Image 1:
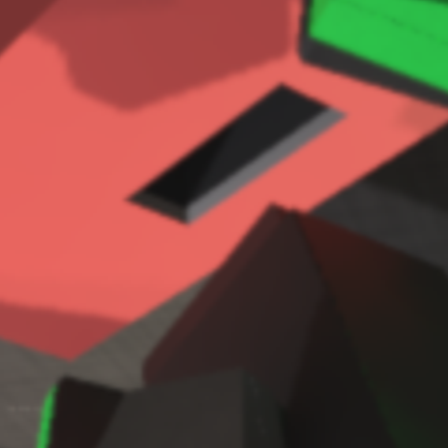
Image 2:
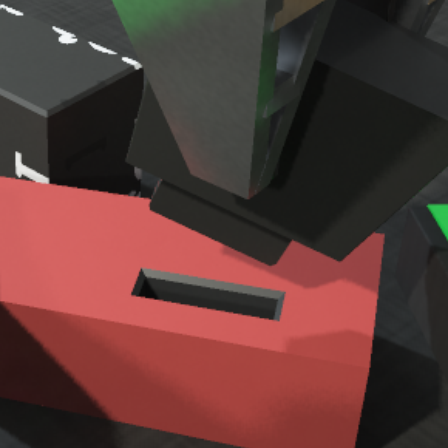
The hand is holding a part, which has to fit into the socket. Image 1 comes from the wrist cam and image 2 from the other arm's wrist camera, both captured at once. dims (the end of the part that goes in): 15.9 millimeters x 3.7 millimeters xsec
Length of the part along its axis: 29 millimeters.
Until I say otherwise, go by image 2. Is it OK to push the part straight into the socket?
Not yet. Swing the part's tail end 21° left and 3° away from the camera, pivoting on its leading end. Then push it straight in.
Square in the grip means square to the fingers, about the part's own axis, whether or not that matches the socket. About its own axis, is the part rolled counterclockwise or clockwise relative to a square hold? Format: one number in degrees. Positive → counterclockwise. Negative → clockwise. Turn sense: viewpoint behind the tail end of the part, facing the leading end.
25
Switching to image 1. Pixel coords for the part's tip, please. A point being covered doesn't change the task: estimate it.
(226, 292)
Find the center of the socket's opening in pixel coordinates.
(230, 159)
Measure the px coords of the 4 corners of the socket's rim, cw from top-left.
(137, 199), (282, 91), (333, 116), (185, 218)
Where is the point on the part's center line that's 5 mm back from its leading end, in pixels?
(241, 349)
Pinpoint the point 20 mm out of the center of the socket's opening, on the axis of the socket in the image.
(221, 442)
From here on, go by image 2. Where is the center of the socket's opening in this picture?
(208, 293)
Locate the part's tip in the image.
(212, 229)
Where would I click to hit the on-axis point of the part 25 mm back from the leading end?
(315, 57)
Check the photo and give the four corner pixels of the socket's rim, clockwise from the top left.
(145, 272), (278, 294), (273, 316), (137, 292)
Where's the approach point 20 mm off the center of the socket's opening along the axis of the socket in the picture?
(218, 153)
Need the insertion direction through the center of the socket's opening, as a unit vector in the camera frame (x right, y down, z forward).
[0.04, 0.81, 0.58]
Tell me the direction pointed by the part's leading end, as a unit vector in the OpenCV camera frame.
[-0.31, 0.70, 0.64]
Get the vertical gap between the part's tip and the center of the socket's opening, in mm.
9.6 mm
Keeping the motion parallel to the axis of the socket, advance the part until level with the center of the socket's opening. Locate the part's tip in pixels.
(207, 293)
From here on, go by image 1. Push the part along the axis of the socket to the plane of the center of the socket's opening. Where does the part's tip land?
(230, 159)
